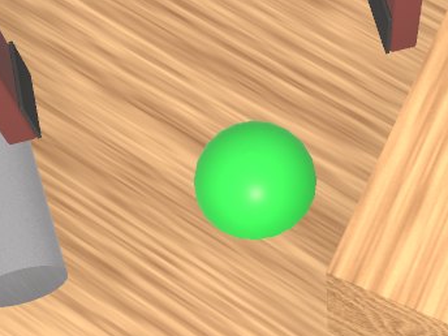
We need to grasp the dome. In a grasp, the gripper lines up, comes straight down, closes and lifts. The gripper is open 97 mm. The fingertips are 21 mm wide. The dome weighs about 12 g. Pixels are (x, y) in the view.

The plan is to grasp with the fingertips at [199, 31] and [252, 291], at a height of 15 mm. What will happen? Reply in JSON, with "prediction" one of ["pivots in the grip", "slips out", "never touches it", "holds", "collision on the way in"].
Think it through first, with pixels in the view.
Way in: clear.
The fingers overlap it by 6 mm from their tips.
They meet a corner or a slope.
That's too steep for friction to hold.
Answer: {"prediction": "slips out"}
